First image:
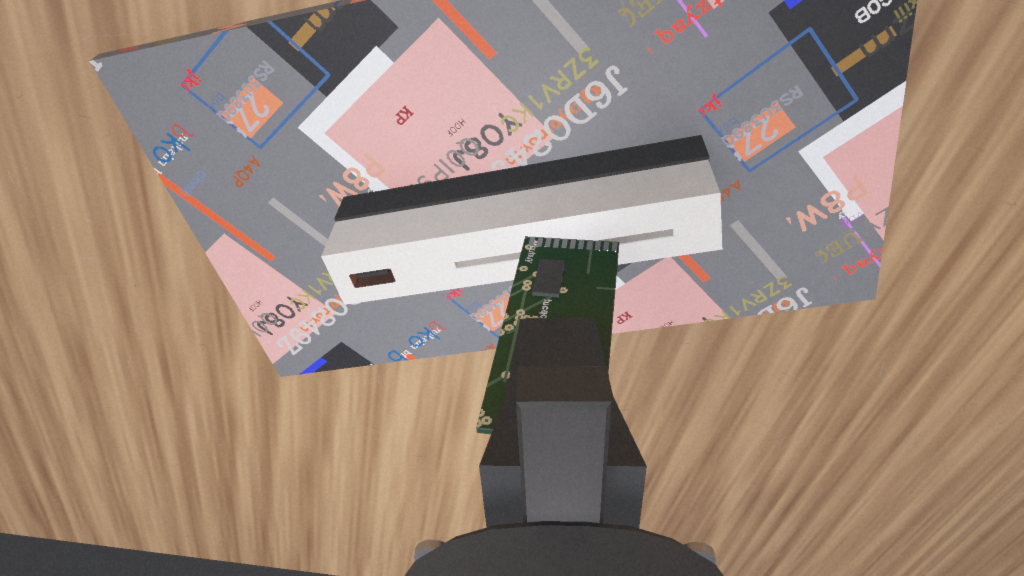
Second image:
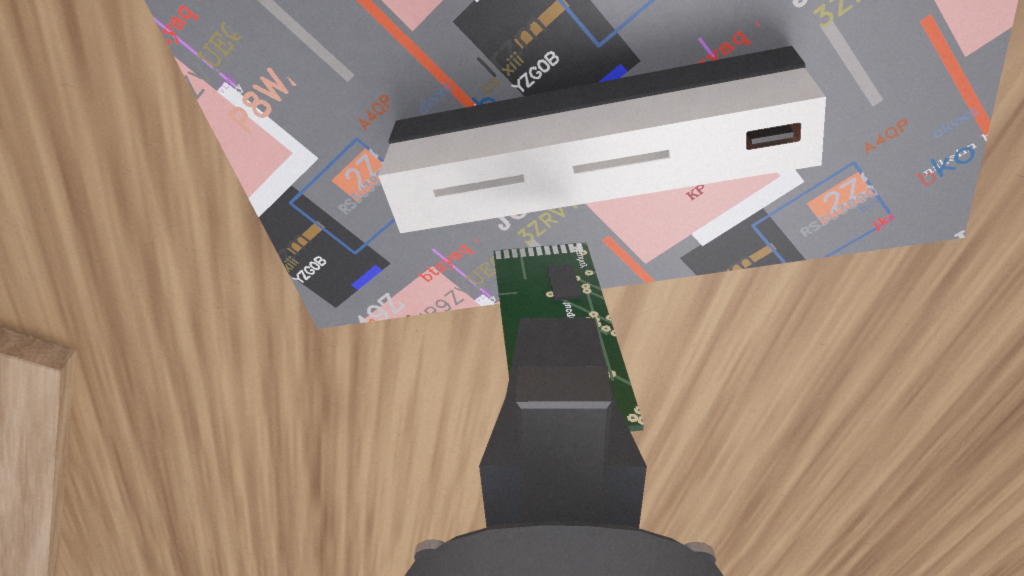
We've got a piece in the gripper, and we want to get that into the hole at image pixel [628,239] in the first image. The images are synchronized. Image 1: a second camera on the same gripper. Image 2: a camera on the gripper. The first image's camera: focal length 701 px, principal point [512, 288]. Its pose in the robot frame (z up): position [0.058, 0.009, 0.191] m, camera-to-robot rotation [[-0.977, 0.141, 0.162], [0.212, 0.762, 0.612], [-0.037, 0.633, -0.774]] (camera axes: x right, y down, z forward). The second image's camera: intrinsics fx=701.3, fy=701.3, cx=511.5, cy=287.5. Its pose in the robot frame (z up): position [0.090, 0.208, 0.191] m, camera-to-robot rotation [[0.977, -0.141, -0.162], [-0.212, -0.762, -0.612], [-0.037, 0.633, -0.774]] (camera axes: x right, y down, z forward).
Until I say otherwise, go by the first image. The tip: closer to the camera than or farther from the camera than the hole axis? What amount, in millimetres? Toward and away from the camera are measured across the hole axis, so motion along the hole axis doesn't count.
closer, 11.5 mm

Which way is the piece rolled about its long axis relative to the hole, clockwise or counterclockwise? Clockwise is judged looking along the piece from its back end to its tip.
clockwise

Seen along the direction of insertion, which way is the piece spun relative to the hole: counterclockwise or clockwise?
It's spun clockwise.

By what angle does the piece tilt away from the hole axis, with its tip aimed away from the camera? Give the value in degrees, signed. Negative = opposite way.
-1

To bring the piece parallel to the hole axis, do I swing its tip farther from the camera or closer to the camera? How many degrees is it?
farther, 1 degree

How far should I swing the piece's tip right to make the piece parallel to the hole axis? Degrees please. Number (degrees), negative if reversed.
-8

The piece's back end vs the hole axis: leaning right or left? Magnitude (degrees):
left, 8 degrees
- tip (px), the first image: [571, 241]
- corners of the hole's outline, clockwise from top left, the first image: [583, 242], [673, 229], [673, 236], [585, 249]
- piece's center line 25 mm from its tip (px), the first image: [560, 309]
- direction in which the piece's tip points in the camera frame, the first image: [0.17, -0.65, 0.74]
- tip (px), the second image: [540, 248]
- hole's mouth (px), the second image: [478, 186]
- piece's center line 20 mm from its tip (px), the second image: [550, 298]
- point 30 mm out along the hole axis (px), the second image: [468, 256]
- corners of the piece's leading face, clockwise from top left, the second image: [493, 250], [586, 241], [586, 247], [493, 255]
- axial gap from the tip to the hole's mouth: 13.9 mm
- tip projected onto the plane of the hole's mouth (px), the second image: [540, 217]
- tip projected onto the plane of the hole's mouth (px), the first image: [570, 209]
